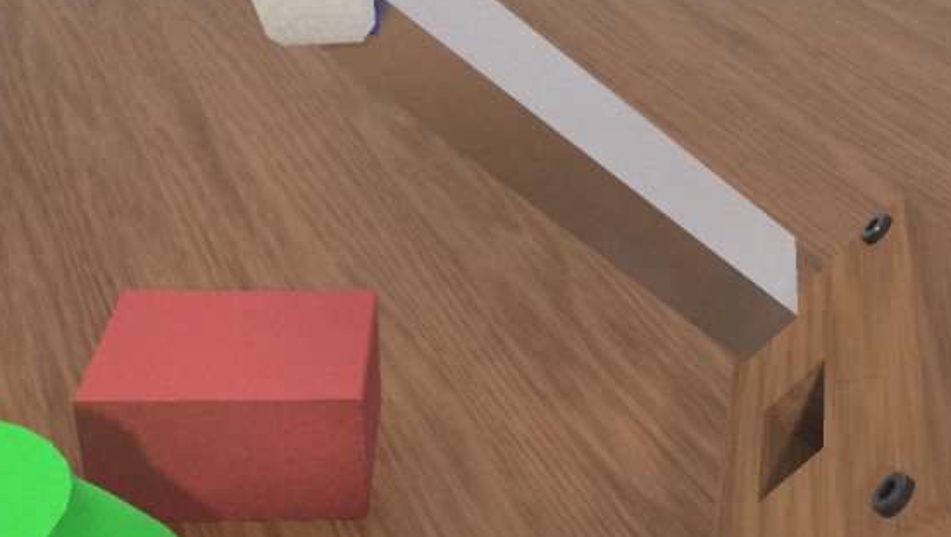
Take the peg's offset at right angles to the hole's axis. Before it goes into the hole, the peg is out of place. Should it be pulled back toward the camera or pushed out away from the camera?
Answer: Pulled back
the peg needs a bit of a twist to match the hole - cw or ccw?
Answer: ccw
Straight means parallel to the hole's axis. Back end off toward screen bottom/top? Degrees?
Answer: Toward screen bottom, 2°
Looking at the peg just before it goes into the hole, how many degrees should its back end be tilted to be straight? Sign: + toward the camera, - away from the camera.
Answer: -5°
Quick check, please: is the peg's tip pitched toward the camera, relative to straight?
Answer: No
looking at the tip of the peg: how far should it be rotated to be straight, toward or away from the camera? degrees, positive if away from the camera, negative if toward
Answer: -5°
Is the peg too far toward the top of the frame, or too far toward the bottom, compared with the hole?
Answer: Too far toward the top
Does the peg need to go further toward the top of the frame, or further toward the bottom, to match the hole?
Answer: Further toward the bottom
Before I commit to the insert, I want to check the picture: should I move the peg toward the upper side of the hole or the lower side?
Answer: Move it toward the lower side in the picture.
